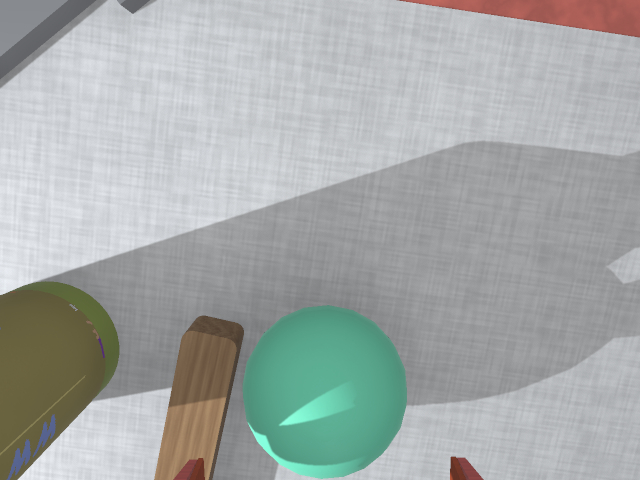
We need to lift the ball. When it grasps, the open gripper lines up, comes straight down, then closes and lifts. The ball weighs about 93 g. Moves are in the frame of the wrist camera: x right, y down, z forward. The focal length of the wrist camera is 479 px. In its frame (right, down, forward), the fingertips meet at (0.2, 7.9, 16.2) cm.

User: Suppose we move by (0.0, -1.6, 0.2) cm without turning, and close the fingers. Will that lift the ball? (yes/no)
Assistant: no
